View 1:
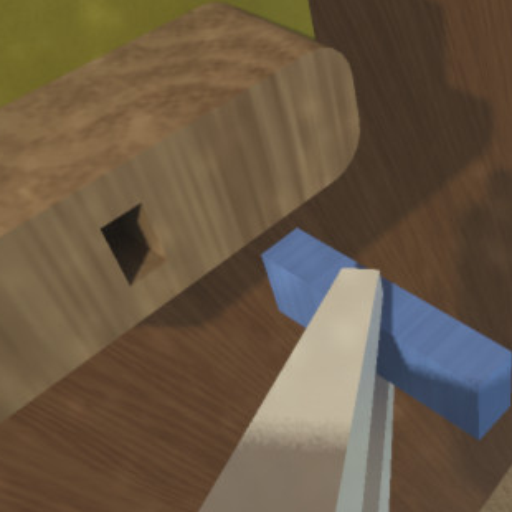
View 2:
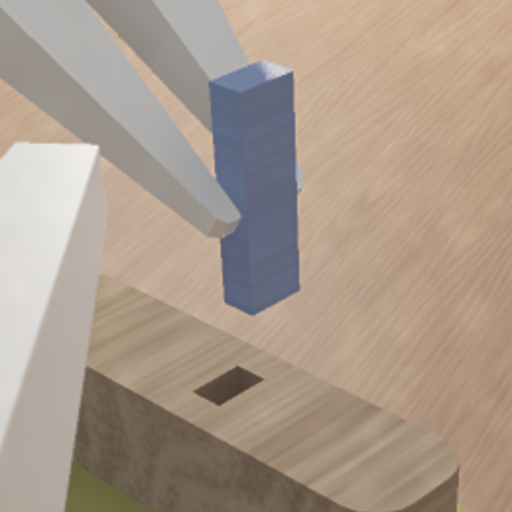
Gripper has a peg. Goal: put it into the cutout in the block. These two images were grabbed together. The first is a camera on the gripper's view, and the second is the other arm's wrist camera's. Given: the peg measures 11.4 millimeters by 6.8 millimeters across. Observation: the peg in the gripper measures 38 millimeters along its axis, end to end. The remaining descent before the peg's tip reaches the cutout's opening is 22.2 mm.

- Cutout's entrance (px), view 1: (135, 245)
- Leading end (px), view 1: (288, 270)
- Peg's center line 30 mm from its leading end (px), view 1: (448, 368)
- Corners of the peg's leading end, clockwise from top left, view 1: (261, 254), (297, 228), (311, 284), (279, 310)
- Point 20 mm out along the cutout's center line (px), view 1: (223, 304)
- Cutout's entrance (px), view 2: (228, 385)
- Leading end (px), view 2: (262, 296)
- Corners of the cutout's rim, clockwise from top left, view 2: (191, 391), (237, 365), (265, 379), (219, 406)
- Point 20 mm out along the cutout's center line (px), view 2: (221, 288)
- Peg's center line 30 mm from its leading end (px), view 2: (253, 124)
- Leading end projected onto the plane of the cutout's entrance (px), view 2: (267, 406)
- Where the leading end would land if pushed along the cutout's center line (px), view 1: (190, 210)
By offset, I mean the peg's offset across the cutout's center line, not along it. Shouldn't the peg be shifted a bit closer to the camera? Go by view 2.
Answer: No
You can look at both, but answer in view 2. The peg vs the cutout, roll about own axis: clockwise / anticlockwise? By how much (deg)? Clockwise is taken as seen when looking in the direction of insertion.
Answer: 0 deg
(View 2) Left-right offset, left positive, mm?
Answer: -6.9 mm
